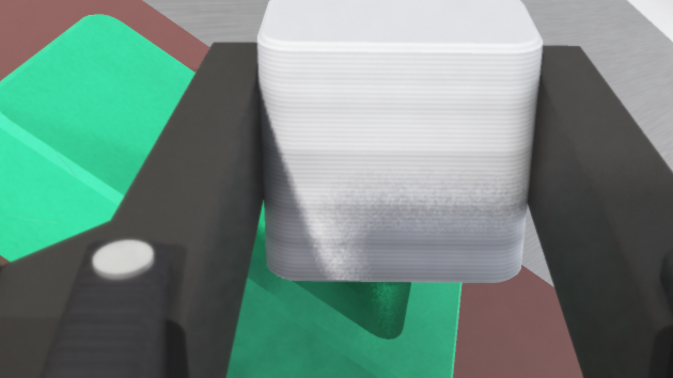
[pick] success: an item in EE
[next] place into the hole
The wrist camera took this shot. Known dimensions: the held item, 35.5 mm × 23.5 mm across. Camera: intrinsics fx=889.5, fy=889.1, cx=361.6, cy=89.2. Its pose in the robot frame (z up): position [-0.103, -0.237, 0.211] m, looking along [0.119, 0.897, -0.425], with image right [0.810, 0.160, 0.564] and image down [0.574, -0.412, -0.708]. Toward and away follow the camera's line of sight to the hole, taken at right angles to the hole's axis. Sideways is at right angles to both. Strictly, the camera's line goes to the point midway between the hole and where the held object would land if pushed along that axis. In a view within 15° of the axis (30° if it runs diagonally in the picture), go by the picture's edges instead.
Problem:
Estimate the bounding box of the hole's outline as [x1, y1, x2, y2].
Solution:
[186, 129, 416, 352]

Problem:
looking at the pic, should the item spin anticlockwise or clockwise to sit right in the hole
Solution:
clockwise

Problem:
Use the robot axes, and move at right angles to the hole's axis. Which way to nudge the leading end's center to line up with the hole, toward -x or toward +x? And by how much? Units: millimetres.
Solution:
9 mm -x

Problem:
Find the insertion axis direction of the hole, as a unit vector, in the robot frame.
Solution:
[0.00, 0.00, -1.00]

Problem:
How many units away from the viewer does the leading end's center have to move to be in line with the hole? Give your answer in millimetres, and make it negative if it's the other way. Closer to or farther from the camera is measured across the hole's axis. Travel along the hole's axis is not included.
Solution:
2

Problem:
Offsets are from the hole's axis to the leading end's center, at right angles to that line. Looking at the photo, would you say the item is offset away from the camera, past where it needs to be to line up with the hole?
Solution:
No

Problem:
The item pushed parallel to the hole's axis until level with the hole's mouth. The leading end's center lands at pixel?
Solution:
(352, 280)

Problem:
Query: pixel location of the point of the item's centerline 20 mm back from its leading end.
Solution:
(395, 114)

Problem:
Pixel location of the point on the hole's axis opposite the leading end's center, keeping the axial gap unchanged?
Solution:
(349, 189)

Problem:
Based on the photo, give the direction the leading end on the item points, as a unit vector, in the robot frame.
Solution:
[0.57, -0.02, -0.82]

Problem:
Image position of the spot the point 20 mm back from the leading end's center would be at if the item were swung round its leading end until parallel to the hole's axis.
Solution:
(476, 145)

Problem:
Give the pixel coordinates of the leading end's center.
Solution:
(392, 237)

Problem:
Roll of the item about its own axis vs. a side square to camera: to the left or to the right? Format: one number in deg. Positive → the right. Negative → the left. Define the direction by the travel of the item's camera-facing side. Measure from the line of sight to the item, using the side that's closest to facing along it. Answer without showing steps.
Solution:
2

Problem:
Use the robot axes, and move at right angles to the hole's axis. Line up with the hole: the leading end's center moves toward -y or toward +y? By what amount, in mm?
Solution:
4 mm +y

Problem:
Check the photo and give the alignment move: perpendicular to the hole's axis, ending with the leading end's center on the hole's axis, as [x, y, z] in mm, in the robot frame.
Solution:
[-8.6, 4.4, 0.0]

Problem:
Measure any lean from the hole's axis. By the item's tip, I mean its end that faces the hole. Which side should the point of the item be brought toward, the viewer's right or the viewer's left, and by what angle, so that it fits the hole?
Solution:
The viewer's left, 34°

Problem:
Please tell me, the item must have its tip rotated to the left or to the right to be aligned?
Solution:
To the left.

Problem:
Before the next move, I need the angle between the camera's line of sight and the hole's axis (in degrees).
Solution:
56

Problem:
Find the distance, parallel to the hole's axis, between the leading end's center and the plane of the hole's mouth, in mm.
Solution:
10 mm

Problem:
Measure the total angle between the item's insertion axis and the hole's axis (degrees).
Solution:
35
